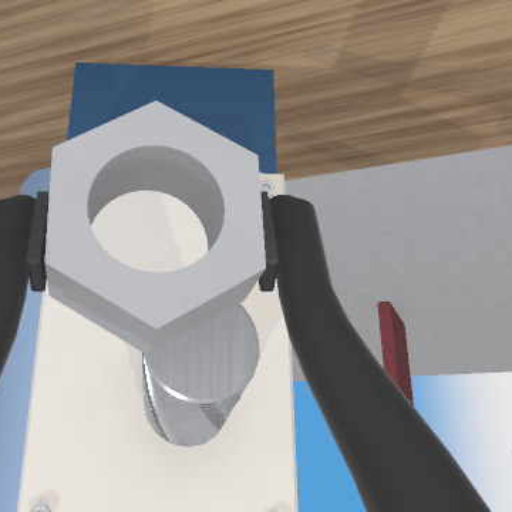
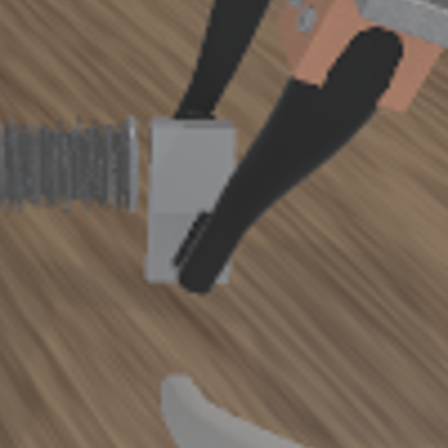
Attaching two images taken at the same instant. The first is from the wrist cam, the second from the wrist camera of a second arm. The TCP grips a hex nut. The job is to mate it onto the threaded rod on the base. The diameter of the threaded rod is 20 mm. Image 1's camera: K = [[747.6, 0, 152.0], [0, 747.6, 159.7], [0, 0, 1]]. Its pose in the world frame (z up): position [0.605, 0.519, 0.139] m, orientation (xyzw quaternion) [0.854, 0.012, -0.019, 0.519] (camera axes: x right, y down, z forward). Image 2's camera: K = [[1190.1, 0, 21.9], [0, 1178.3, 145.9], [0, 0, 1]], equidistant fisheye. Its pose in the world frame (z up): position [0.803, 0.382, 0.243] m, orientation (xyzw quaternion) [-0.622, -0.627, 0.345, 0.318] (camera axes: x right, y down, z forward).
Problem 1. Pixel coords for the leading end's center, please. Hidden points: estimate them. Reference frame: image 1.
(147, 245)

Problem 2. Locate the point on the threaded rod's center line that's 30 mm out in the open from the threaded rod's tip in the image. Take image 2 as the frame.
(286, 162)

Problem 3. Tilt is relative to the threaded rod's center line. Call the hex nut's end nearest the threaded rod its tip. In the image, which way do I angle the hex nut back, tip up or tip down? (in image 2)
Tip down

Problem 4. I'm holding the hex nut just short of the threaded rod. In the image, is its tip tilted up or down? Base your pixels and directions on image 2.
Up

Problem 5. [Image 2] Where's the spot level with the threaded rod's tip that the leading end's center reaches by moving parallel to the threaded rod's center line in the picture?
(131, 197)

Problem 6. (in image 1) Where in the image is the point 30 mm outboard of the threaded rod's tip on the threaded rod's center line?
(214, 285)

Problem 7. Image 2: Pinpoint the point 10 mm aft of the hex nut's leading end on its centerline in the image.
(196, 198)

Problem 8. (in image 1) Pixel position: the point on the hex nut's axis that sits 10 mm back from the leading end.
(152, 223)

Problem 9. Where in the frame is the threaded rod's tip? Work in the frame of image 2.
(135, 164)

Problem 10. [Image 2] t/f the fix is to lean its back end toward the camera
false

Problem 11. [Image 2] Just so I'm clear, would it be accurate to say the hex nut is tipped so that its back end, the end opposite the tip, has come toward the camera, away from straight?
Yes

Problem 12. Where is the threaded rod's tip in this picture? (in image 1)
(200, 342)

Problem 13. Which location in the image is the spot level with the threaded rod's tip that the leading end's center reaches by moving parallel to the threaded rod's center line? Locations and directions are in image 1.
(148, 253)

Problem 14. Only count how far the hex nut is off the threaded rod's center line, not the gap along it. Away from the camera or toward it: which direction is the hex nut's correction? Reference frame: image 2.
Toward the camera.

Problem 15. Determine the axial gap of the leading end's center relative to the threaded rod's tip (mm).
4 mm

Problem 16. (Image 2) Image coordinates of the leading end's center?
(148, 197)

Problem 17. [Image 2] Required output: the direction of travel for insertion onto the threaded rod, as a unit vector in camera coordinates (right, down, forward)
[-1.00, 0.01, 0.04]

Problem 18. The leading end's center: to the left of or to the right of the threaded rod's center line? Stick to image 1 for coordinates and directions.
Left
